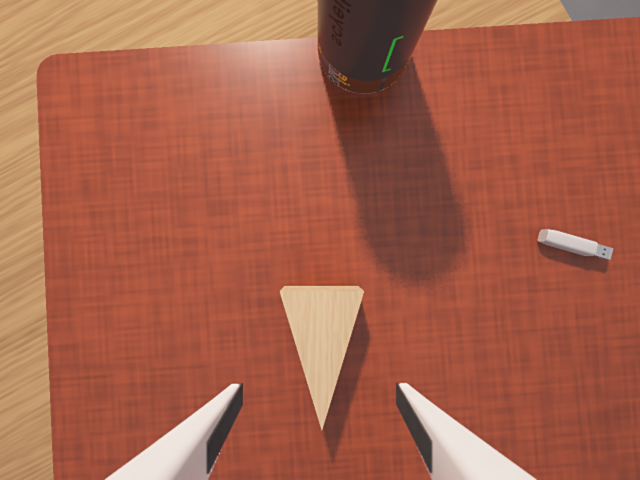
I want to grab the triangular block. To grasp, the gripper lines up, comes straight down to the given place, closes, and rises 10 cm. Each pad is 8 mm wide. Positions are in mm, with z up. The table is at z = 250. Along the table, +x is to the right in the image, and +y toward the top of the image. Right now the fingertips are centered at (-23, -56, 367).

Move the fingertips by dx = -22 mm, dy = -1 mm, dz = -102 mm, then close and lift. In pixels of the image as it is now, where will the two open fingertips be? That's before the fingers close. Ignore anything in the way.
(244, 331) and (328, 330)

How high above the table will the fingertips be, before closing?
15 mm

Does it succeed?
No

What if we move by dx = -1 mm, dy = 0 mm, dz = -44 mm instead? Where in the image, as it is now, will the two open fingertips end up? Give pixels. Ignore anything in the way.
(260, 356) and (373, 356)
